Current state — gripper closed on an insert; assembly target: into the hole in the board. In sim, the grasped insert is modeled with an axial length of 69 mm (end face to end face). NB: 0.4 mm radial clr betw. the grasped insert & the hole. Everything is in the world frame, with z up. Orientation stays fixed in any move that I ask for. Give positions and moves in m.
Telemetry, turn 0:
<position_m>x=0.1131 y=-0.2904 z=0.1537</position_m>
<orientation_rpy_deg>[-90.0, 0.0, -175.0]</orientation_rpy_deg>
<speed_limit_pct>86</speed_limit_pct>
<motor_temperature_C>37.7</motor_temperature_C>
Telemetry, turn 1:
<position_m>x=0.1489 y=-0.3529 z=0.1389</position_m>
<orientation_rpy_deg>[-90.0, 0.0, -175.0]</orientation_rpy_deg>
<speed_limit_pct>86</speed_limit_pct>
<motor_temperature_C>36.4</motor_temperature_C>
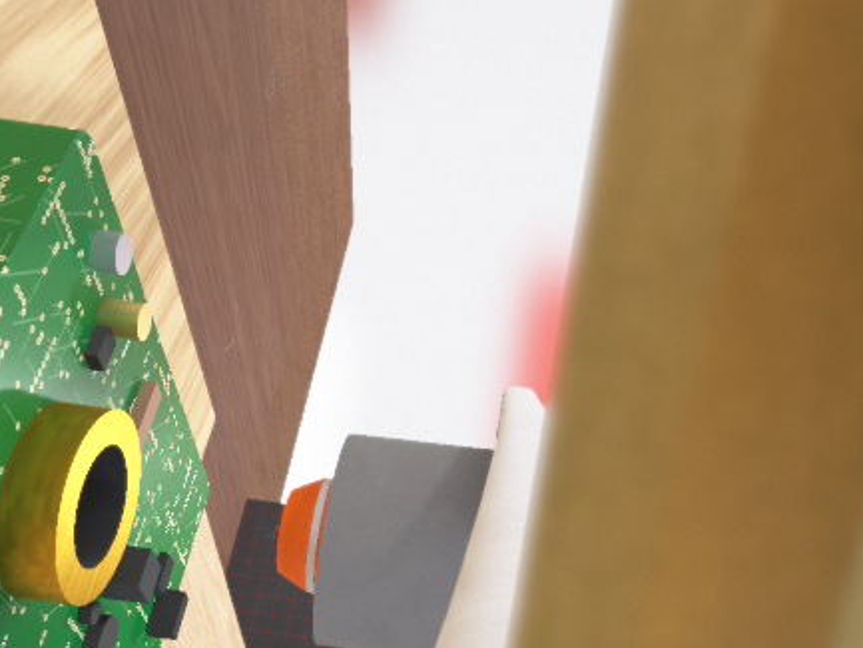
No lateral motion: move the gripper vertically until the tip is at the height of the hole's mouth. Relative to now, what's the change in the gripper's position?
x=0.0000 y=0.0000 z=-0.0236

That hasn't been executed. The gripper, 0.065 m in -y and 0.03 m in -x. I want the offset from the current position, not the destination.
x=-0.0300 y=-0.0650 z=0.0000
